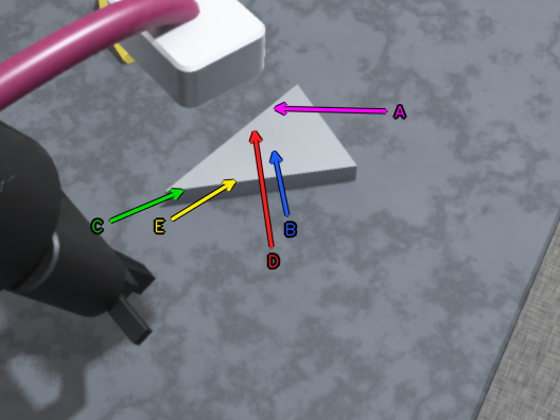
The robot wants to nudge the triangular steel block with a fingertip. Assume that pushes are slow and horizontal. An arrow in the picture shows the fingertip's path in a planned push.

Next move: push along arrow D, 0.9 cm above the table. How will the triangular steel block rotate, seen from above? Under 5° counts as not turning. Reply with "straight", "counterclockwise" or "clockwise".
clockwise
